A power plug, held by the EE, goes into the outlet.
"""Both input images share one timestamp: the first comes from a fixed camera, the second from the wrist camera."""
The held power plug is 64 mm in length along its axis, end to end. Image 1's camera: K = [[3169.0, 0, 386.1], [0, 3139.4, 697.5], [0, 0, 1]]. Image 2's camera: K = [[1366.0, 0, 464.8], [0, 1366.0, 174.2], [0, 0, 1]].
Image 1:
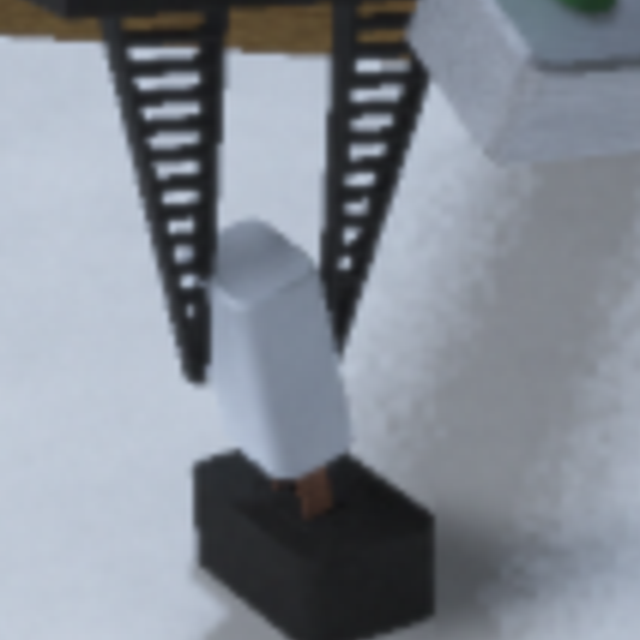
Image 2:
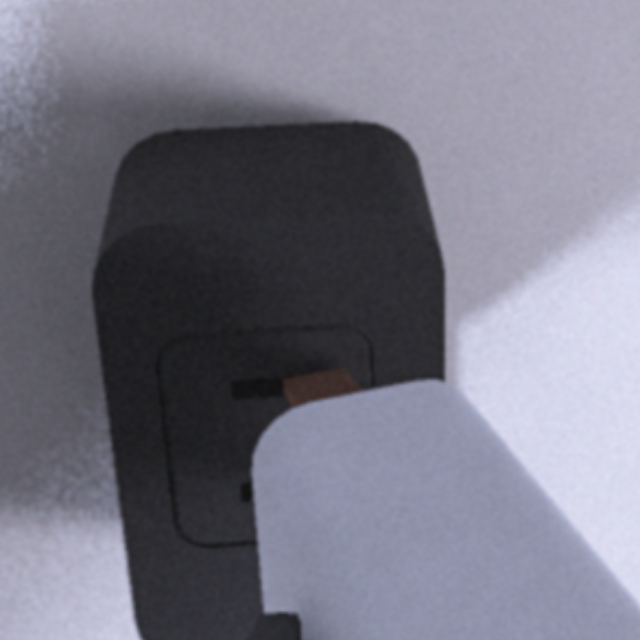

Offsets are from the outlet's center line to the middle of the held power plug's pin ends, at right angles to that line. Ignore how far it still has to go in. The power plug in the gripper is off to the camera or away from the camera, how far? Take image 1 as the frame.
To the camera, 3.5 mm.
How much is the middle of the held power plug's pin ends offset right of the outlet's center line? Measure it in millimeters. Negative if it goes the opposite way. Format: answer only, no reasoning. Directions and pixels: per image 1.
-3.4
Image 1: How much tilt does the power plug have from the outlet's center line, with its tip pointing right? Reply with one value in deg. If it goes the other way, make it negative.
9
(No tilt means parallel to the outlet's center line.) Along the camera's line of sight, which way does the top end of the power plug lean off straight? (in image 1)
Toward the camera
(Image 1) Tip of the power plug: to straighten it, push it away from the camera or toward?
Toward
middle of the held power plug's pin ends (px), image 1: (304, 497)
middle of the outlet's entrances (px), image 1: (320, 496)
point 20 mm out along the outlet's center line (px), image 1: (317, 412)
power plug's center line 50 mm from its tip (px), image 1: (260, 313)
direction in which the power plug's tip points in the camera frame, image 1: [0.16, 0.71, 0.69]
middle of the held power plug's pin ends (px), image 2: (317, 434)
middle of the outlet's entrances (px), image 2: (271, 440)
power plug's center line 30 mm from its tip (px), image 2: (416, 605)
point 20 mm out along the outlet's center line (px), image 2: (272, 574)
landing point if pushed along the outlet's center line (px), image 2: (316, 425)
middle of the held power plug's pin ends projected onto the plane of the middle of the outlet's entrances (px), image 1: (304, 504)
